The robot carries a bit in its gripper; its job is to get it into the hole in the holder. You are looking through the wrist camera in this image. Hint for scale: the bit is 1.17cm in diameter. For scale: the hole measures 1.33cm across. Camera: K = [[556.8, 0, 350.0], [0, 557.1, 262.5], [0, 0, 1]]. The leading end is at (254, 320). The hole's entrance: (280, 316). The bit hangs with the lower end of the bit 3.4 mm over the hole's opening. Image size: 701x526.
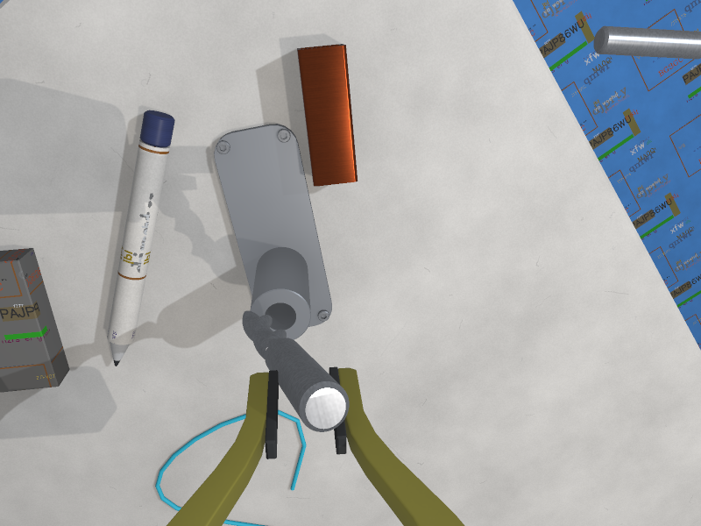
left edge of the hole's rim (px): (264, 315)
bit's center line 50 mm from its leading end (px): (276, 347)
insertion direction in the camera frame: [-0.10, -0.39, 0.92]
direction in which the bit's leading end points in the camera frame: [-0.31, -0.08, 0.95]
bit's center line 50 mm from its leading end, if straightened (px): (245, 393)
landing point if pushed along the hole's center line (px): (255, 316)

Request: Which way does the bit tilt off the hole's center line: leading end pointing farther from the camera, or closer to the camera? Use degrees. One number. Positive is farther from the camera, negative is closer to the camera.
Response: +19

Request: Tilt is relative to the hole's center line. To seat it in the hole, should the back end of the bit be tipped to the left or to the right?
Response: left

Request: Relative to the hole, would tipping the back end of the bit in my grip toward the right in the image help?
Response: No
